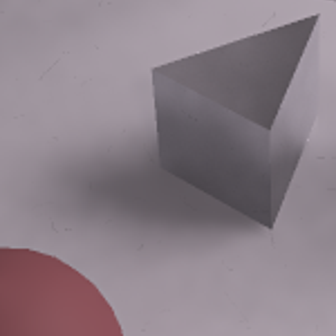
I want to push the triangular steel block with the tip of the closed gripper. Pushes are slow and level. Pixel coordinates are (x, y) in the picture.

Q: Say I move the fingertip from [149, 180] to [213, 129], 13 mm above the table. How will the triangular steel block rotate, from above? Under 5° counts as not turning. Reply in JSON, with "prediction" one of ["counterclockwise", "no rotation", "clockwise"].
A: {"prediction": "clockwise"}
